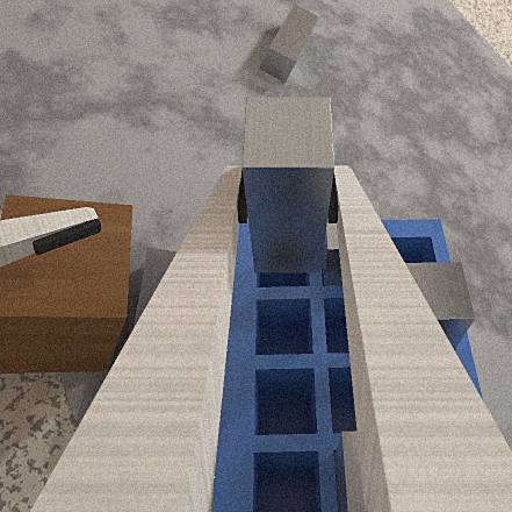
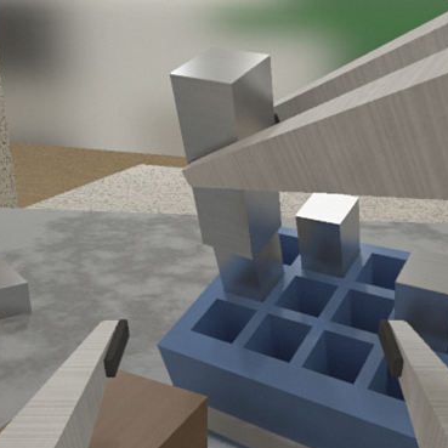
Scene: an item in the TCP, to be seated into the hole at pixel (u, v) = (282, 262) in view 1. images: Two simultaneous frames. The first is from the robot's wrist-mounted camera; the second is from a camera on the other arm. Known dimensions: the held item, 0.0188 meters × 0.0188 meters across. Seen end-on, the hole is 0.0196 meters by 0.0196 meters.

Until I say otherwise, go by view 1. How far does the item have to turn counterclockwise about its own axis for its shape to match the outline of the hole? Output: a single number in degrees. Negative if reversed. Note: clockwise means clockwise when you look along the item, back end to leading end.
+1

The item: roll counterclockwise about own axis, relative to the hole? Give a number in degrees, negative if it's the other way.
-1

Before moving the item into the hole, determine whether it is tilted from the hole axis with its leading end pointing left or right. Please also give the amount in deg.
0°

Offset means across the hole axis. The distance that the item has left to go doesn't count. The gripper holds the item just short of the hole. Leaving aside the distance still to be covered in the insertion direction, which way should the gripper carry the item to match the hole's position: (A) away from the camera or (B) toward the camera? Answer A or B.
A

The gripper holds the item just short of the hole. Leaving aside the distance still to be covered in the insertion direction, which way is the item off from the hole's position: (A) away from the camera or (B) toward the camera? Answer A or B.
B

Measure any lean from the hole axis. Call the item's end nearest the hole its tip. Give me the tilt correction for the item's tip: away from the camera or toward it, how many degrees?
Toward the camera, 4°

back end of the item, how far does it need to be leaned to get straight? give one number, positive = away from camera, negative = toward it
+4°
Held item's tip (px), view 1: (287, 242)
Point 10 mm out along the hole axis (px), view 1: (282, 249)
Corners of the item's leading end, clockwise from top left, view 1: (256, 214), (318, 214), (320, 273), (254, 273)
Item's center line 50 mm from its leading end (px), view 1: (288, 145)
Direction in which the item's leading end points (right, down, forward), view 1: [0.00, 0.59, 0.81]
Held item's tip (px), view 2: (242, 235)
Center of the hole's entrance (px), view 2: (224, 320)
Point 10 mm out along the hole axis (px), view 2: (219, 301)
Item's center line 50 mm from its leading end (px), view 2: (223, 85)
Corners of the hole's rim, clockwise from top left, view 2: (216, 298), (257, 310), (231, 344), (190, 330)
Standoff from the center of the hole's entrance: 44.4 mm
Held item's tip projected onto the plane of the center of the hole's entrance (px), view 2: (262, 328)
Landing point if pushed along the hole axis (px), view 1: (287, 304)
